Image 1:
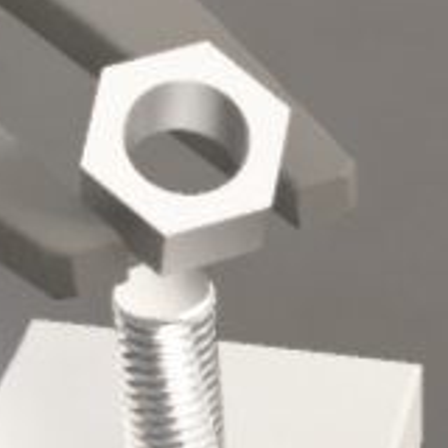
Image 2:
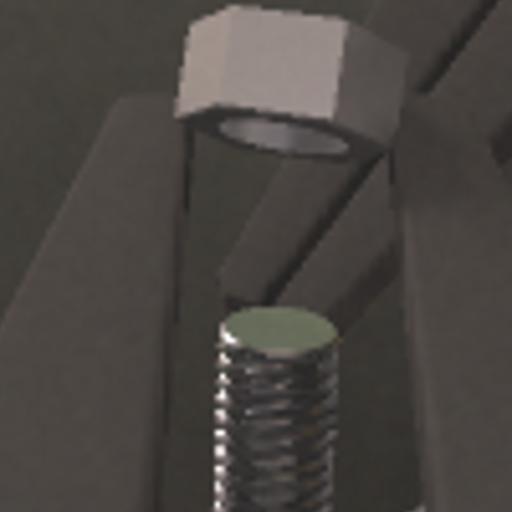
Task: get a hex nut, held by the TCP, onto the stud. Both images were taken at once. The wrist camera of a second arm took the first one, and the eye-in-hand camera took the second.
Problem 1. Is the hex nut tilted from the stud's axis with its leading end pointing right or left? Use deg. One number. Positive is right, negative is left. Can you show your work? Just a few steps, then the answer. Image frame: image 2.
Leading end at (282, 137)
10 mm back along its center line: (300, 21)
If it were straight, that would be at (287, 20)
The difference has a component of 13.1 px right
At about 12.07 px/mm, that's 13.1 / 12.07 = 1.1 mm
Its upper end leans asin(1.1 / 10) = 6° that way, so its leading end points left
Answer: -6
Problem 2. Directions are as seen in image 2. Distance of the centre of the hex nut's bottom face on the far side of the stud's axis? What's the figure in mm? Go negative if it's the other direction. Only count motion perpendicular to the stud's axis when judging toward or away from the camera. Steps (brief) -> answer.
Image 2: leading end at (282, 137), stud at (279, 328)
Image 1: leading end at (180, 184), stud at (162, 289)
Let g be the gap along the axis, d the offset away from image 2's camera, and s the offset to the right in image 2
s ≈ -0.4 mm
In image 2 it looks 15.4 mm out along the axis: 0.92 g + 0.39 d = 15.4
In image 1 it looks 8.9 mm out along the axis: 0.81 g - 0.54 d - 0.22 s = 8.9
Solving: g = 14.5 mm, d = 5.4 mm
Answer: +5.4
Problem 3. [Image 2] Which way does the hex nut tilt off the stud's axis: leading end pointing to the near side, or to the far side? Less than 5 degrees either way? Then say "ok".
near side
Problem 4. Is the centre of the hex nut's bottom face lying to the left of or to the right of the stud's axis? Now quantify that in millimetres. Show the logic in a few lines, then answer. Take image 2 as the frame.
Leading end at (282, 137), stud at (279, 328)
Gap along the axis ≈ 14.5 mm
Pushed straight on, it lands at (276, 302)
Its miss has a component of 4.5 px left
Scale that way ≈ 12.13 px/mm
Offset = 4.5 / 12.13 = 0.4 mm
Answer: 0.4 mm left
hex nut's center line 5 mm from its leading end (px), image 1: (184, 157)
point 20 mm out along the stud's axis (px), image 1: (145, 102)
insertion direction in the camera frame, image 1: [0.02, 0.71, 0.70]
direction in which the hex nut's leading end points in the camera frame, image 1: [-0.12, 0.27, 0.95]
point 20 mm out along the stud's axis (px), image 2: (289, 92)
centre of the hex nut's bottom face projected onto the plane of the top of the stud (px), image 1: (191, 318)
